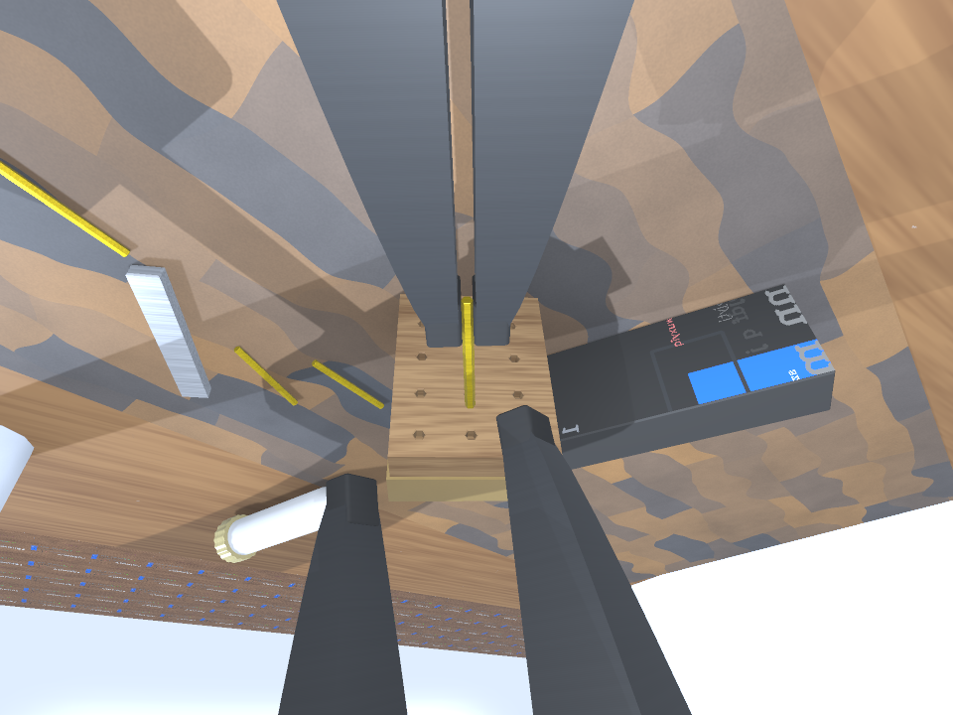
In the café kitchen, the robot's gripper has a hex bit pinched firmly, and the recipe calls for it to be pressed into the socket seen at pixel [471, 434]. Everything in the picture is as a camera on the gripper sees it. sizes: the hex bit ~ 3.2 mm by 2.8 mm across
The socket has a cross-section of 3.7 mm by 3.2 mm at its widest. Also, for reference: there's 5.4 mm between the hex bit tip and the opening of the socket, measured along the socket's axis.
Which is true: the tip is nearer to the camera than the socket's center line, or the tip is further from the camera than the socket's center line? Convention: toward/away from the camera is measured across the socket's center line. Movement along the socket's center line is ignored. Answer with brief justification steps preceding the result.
Tip at (470, 405), socket at (471, 434)
Gap along the axis ≈ 5.4 mm
Pushed straight in, it lands at (469, 414)
Its miss has a component of 19.3 px further from the camera
Scale that way ≈ 2.7 px/mm
Offset = 19.3 / 2.7 = 7.1 mm
Answer: Further
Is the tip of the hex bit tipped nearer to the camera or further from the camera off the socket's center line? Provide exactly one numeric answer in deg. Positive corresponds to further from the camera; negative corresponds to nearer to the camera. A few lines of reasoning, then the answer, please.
If it were straight, the hex bit would be seen about 34° from end-on
It's seen about 38° from end-on
Its back end leans 38 - 34 = 4° further from the camera, so its tip points nearer to the camera
Answer: -4
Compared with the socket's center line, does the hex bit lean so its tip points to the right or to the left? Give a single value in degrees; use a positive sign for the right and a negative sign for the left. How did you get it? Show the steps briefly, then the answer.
Tip at (470, 405)
30 mm back along its center line: (468, 336)
If it were straight, that would be at (477, 342)
The difference has a component of 10.4 px to the left
At about 3.71 px/mm, that's 10.4 / 3.71 = 2.8 mm
Its back end leans asin(2.8 / 30) = 5° that way, so its tip points to the right
Answer: +5
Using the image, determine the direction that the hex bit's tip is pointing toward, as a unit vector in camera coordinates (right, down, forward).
[0.01, 0.68, 0.73]
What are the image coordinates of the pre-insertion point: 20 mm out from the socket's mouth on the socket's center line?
(476, 397)
